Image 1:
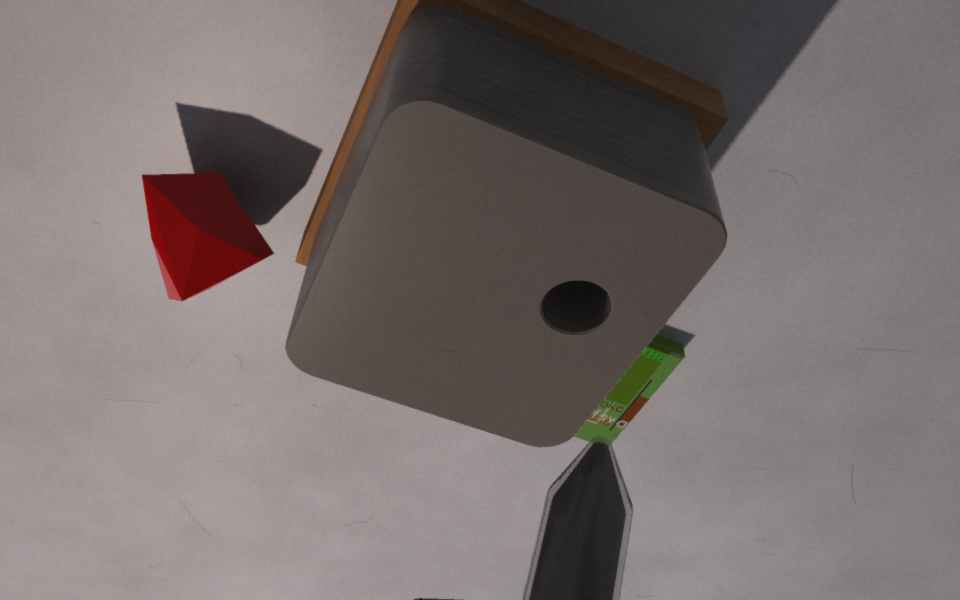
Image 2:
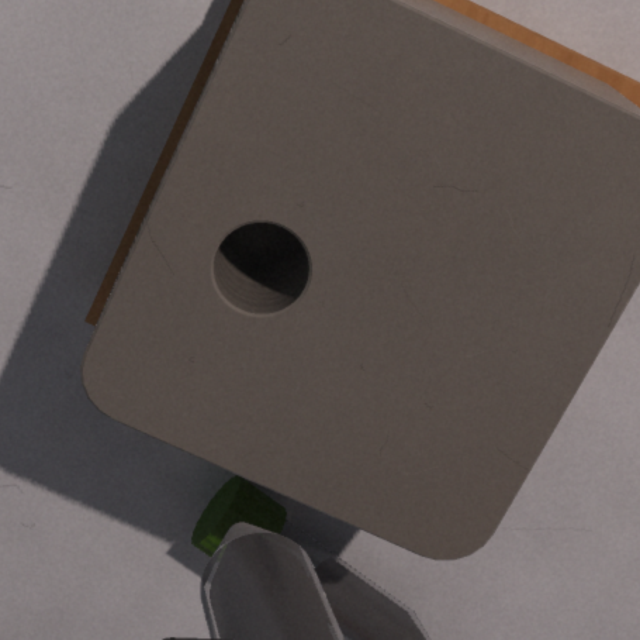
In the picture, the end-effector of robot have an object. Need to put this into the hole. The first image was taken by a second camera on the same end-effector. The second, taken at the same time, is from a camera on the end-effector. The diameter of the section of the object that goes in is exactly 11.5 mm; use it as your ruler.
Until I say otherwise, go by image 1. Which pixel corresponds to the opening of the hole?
(576, 308)

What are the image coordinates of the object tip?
(601, 443)

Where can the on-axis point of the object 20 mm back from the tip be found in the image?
(577, 567)

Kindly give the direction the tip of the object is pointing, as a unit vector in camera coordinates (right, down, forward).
[0.25, -0.66, 0.71]

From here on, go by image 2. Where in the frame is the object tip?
(240, 534)

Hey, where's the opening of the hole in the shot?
(261, 269)

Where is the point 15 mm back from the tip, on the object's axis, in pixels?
(266, 611)

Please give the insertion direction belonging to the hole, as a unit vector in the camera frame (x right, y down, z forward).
[0.04, -0.27, 0.96]

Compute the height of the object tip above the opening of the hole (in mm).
44.5 mm

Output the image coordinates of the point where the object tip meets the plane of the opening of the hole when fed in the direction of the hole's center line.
(255, 372)

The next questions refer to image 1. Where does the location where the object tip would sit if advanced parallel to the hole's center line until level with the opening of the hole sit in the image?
(585, 245)

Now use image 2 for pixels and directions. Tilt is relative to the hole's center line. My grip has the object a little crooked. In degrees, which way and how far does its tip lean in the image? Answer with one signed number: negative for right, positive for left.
12°

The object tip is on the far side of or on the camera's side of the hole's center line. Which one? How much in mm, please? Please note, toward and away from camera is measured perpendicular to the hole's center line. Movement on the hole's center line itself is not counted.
Far side, 14.9 mm

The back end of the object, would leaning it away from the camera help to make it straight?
Yes

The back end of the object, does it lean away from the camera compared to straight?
No

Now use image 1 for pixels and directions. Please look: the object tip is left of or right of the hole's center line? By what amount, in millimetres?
Right, 2.4 mm

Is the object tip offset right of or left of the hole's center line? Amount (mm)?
Right, 2.4 mm
